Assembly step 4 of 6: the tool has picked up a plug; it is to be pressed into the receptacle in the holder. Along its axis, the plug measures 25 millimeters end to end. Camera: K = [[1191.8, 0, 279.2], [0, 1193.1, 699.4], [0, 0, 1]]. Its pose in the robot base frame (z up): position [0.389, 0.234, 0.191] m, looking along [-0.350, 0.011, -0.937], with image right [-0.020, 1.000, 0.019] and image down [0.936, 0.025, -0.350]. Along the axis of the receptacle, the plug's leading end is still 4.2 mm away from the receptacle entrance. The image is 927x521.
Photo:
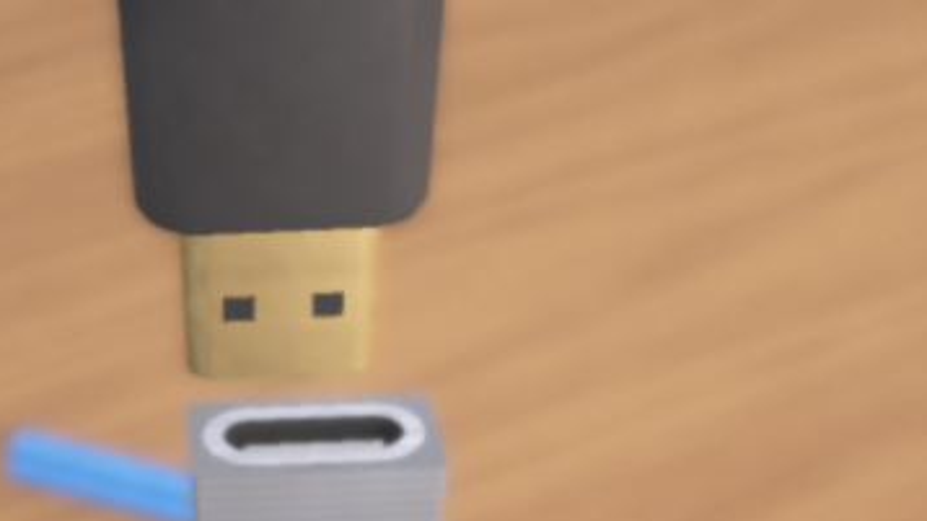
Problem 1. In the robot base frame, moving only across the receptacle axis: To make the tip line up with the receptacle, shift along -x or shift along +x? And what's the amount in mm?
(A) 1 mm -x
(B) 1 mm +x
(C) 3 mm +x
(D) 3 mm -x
A
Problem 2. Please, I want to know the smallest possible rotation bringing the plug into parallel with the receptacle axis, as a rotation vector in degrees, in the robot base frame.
[0, 4, 0]
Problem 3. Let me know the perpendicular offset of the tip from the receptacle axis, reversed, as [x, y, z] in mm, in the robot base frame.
[-1.1, 1.6, -0.4]
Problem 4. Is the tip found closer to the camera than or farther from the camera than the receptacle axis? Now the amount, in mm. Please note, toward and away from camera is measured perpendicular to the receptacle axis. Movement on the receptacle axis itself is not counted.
1 mm closer
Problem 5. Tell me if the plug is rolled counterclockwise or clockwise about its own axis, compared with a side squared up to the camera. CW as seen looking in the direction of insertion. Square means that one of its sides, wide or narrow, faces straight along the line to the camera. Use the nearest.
counterclockwise
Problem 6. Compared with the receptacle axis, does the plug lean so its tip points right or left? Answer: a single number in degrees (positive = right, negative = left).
1
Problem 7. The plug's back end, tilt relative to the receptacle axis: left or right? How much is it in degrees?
1 degree left
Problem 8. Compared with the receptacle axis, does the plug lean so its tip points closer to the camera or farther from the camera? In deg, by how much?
4 degrees closer
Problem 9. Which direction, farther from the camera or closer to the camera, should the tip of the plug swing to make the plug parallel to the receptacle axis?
farther
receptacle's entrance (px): (314, 434)
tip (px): (280, 367)
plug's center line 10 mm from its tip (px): (280, 123)
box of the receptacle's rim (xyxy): [223, 415, 404, 453]
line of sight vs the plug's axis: 63 degrees
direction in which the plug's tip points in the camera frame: [0.00, 0.73, 0.68]
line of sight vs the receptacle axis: 56 degrees
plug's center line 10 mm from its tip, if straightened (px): (282, 129)
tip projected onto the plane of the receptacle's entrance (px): (279, 448)
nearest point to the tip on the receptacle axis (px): (316, 353)
